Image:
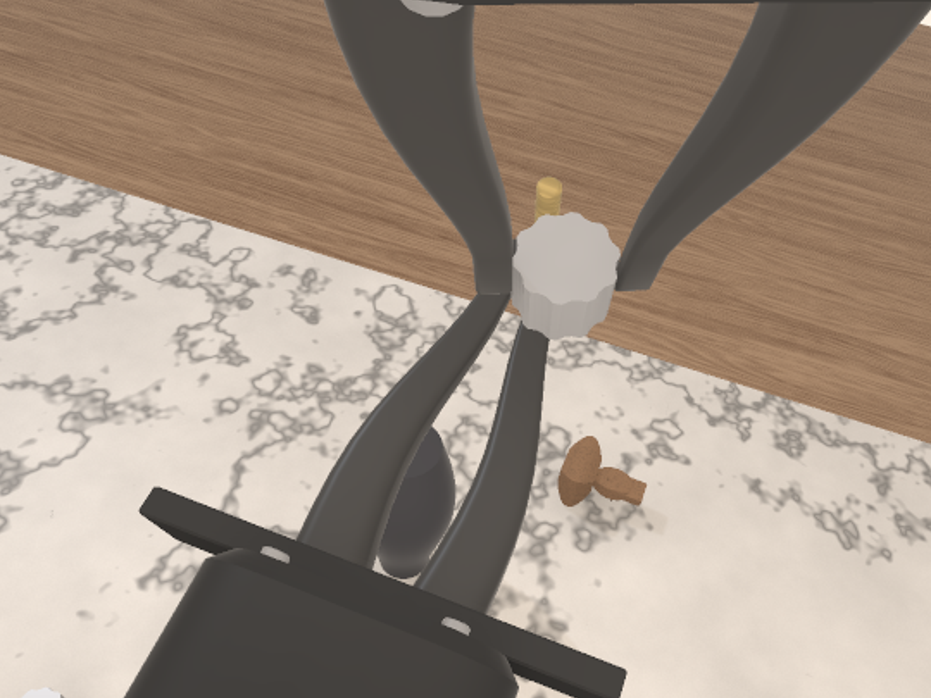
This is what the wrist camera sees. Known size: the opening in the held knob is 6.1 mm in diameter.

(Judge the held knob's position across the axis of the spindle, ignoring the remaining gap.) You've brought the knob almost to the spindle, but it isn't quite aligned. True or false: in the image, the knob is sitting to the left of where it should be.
False

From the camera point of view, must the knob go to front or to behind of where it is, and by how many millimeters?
To behind, 28.8 mm

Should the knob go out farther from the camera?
Yes
